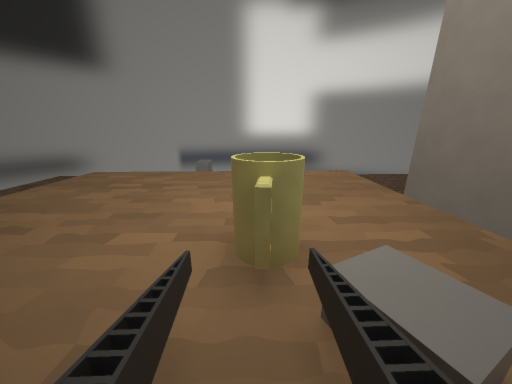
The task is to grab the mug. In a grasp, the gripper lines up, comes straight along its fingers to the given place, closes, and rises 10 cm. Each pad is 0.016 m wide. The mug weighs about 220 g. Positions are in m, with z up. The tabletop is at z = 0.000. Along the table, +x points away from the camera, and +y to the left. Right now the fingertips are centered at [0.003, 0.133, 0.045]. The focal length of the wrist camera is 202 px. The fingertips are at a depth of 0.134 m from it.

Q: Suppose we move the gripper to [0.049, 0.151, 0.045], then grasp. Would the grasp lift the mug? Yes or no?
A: Yes

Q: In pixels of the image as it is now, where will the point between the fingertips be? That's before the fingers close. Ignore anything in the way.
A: [232, 227]

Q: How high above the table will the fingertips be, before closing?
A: 0.045 m
